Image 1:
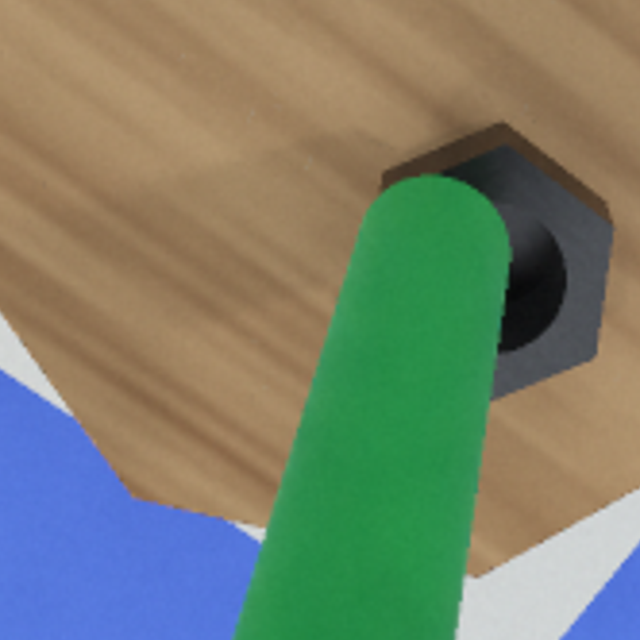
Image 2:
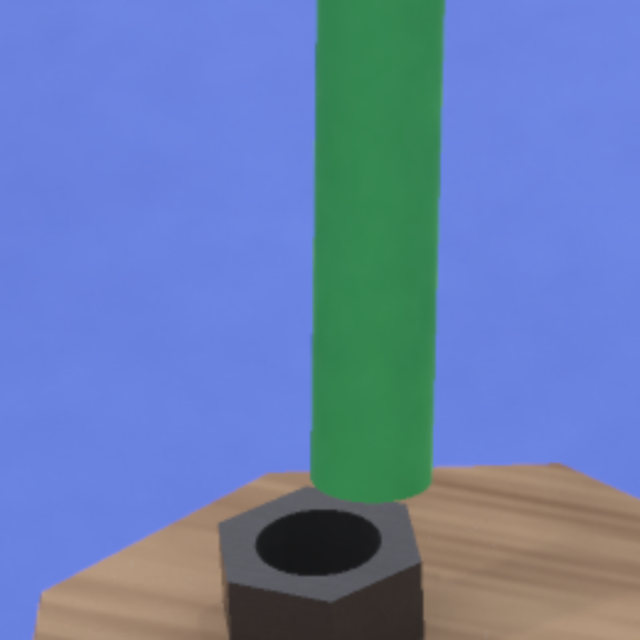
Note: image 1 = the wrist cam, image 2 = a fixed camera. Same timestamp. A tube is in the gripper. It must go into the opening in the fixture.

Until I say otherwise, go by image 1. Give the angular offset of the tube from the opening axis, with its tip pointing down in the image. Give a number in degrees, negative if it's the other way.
-5
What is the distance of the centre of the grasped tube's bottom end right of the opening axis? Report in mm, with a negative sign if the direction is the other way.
-6
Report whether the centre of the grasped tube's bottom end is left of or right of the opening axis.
left
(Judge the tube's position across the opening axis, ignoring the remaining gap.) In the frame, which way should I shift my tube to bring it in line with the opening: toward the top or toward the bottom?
bottom
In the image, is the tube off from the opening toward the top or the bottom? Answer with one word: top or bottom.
top
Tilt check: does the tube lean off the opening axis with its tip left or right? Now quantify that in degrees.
right, 5 degrees
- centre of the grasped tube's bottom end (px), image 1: (434, 251)
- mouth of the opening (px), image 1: (490, 279)
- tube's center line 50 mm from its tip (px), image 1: (384, 470)
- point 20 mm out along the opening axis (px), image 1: (496, 334)
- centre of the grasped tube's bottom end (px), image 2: (371, 477)
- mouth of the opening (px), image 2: (318, 542)
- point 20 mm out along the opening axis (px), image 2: (310, 401)
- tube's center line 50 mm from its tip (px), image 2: (379, 81)
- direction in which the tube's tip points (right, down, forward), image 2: [-0.02, 0.93, 0.36]
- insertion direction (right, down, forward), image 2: [0.04, 0.89, 0.46]
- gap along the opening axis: 11 mm
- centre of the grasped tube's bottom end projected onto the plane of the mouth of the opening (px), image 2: (375, 558)
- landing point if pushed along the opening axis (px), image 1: (433, 222)
